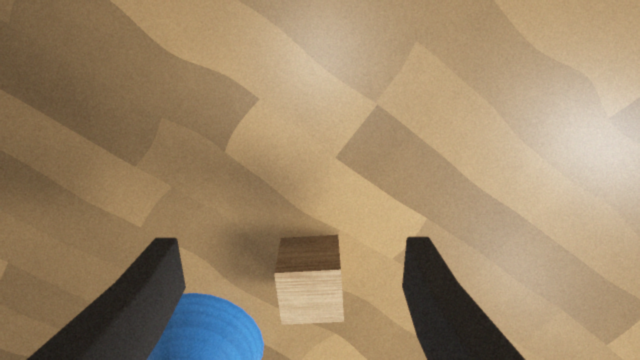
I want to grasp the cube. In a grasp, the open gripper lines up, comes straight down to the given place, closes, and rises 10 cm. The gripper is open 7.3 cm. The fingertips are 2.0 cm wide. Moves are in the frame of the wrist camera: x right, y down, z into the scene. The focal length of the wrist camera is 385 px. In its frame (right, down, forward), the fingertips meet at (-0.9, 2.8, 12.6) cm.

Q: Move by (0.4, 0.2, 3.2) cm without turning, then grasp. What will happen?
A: It's held firmly, and lifts cleanly.
